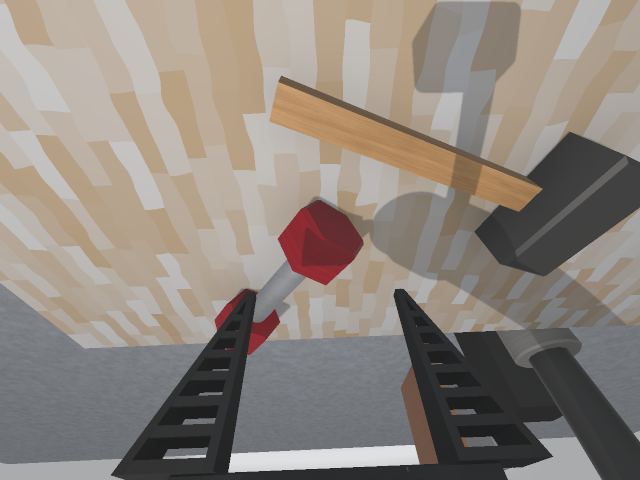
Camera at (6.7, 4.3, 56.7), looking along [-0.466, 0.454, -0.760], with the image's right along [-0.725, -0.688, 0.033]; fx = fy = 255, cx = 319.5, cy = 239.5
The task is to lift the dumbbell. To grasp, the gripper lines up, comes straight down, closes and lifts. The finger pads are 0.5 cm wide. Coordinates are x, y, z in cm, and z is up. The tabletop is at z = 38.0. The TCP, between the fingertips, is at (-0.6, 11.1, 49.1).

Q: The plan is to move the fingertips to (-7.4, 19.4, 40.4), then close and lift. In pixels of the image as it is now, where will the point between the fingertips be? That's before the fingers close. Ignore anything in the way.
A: (312, 290)

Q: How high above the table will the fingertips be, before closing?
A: 2.4 cm

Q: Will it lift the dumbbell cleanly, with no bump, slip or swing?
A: No.

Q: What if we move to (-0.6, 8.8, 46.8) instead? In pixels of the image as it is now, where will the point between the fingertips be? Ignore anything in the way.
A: (355, 235)

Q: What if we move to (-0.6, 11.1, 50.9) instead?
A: (327, 328)
